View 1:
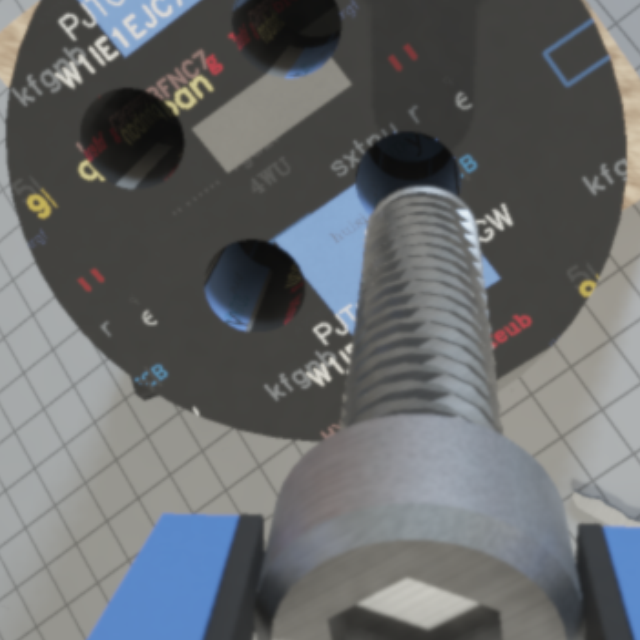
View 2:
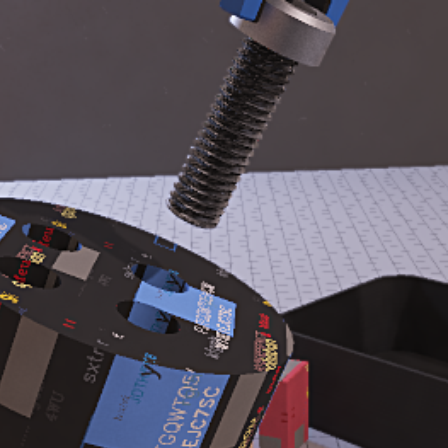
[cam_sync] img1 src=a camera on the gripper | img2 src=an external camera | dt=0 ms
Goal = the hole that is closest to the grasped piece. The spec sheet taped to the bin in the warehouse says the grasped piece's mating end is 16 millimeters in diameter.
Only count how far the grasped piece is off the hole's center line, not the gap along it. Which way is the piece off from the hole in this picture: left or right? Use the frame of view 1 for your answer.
right
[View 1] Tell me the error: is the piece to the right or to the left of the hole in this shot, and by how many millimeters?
To the right, 2 millimeters
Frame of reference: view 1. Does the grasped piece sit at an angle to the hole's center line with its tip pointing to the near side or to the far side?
near side
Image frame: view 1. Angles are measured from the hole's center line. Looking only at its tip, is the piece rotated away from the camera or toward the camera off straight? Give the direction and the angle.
Toward the camera, 6°
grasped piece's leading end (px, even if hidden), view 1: [422, 234]
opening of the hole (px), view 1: [408, 182]
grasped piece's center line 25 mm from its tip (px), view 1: [421, 347]
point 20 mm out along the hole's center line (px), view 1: [405, 232]
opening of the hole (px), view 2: [160, 278]
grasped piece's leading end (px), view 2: [191, 215]
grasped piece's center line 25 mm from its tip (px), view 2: [231, 131]
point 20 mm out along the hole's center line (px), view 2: [185, 212]
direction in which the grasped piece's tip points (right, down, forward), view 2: [-0.43, 0.78, 0.46]
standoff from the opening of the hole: 19 mm
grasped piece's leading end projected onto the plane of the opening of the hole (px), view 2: [167, 278]
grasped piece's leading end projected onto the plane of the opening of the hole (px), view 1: [422, 185]
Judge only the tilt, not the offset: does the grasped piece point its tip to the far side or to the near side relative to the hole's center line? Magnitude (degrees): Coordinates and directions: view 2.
4° to the far side
